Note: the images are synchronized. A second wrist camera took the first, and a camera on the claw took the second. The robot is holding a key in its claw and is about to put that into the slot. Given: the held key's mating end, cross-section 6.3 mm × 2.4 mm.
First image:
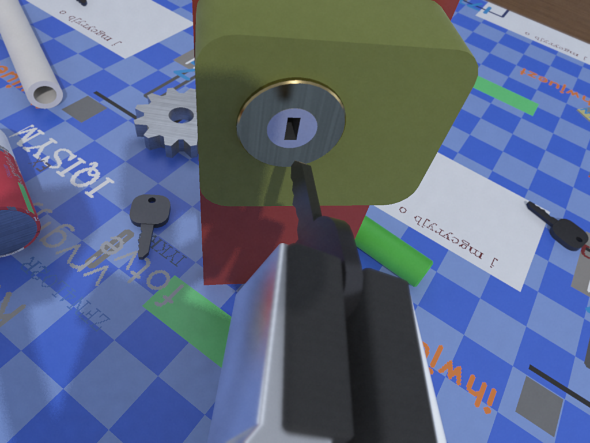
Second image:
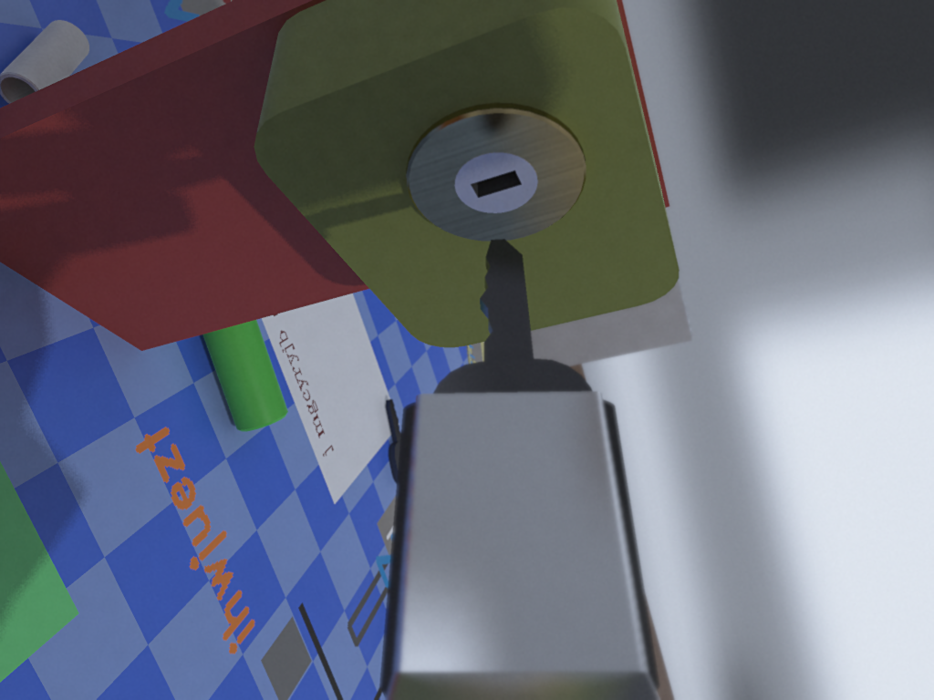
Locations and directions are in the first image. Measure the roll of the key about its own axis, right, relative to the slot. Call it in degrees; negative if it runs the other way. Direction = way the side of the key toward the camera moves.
21

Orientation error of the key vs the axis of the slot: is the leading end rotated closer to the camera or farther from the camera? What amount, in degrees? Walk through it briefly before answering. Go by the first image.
Leading end at x=297, y=164
20 mm back along its center line: x=311, y=235
If it were straight, that would be at x=310, y=237
The difference has a component of 1.7 px closer to the camera
At about 2.86 px/mm, that's 1.7 / 2.86 = 0.6 mm
Its rear end leans asin(0.6 / 20) = 2° that way, so its leading end points farther from the camera
Answer: Farther, 2 deg

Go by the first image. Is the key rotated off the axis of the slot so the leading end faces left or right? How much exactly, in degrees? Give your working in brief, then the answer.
Leading end at x=297, y=164
20 mm back along its center line: x=311, y=235
If it were straight, that would be at x=310, y=237
The difference has a component of 0.8 px right
At about 5.08 px/mm, that's 0.8 / 5.08 = 0.2 mm
Its rear end leans asin(0.2 / 20) = 1° that way, so its leading end points left
Answer: Left, 1 deg
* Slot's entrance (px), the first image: x=292, y=129
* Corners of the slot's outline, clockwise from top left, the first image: x=287, y=117, x=300, y=117, x=296, y=140, x=283, y=139
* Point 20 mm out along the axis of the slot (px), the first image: x=303, y=191
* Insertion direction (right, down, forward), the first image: [-0.13, -0.79, 0.59]
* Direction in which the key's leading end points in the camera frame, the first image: [-0.13, -0.77, 0.62]
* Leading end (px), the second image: x=497, y=245
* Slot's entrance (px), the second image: x=496, y=184
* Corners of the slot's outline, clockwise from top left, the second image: x=470, y=183, x=515, y=169, x=522, y=184, x=478, y=197
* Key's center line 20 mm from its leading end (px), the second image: x=508, y=368
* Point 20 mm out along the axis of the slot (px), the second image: x=501, y=292
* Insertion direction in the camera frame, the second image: [-0.01, -0.85, 0.52]
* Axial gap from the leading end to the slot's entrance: 11.9 mm
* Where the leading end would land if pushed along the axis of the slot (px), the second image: x=494, y=183
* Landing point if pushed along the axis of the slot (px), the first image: x=291, y=129

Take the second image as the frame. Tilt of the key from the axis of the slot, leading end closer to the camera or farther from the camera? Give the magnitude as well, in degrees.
Farther, 1 deg
